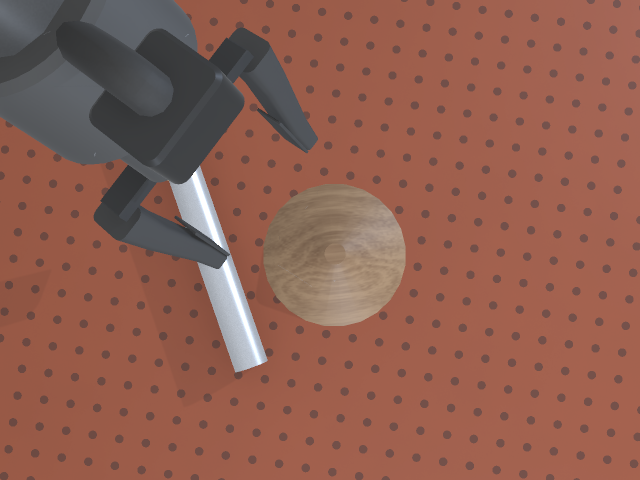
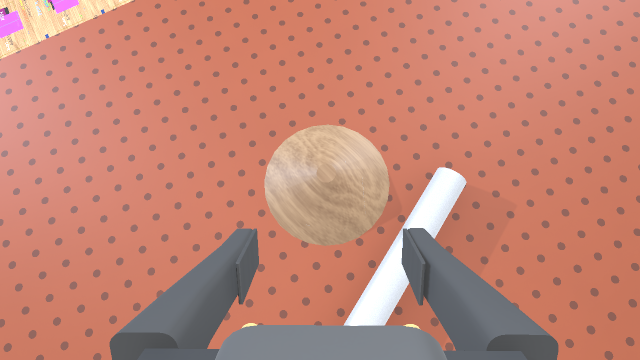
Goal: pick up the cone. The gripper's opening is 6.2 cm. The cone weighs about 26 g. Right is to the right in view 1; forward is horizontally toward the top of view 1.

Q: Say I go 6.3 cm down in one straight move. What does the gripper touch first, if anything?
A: The steel rod
